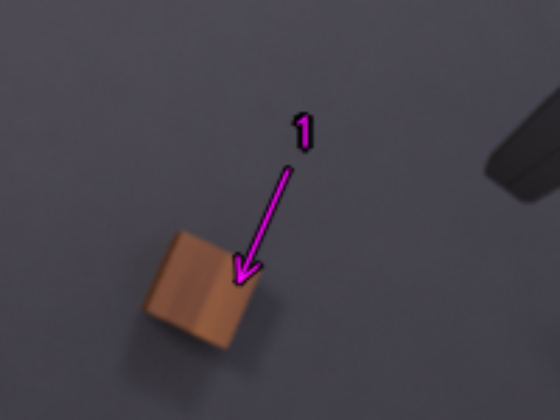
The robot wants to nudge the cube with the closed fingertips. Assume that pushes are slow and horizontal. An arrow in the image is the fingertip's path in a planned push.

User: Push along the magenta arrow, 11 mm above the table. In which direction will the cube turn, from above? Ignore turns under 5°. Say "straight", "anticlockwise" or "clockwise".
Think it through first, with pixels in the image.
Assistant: The push goes from (288, 169) to (239, 281).
In the image, it goes mostly down.
The center of mass is at (199, 289).
The push's line passes right of the center of mass.
Pushing down, right of the center of mass, turns it clockwise.
Answer: clockwise
